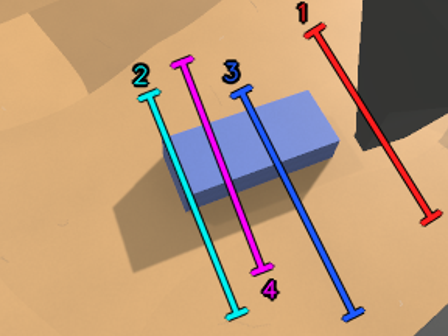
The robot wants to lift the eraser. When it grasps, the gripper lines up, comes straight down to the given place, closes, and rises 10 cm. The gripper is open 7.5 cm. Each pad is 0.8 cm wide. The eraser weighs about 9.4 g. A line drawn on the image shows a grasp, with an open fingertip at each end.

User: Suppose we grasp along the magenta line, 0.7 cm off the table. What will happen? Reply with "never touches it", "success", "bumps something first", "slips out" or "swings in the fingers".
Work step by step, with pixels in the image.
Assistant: Open fingertips: (182, 62) and (262, 269)
Way in: clear.
The fingers overlap it by 0.4 cm from their tips.
Width at the pads: 2.0 cm
Once gripped, the pads press on it head-on.
Weight: about 9.4 g
Center of mass: (249, 148), 1.1 cm horizontally from the middle of where it's gripped
The pads can hold that.
Answer: success
